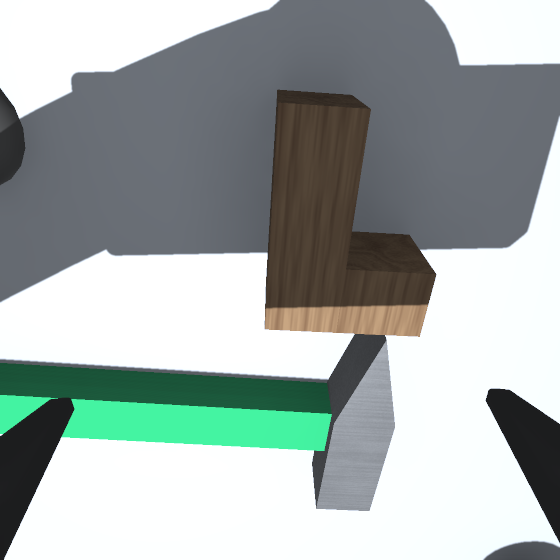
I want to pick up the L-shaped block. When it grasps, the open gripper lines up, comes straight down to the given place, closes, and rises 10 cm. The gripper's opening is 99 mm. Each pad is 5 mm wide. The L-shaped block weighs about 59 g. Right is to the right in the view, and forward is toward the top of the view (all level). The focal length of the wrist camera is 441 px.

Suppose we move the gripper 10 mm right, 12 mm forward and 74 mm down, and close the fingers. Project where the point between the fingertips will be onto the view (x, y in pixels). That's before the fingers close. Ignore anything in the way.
[303, 232]

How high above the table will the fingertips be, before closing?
14 mm

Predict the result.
It's held firmly, and lifts cleanly.
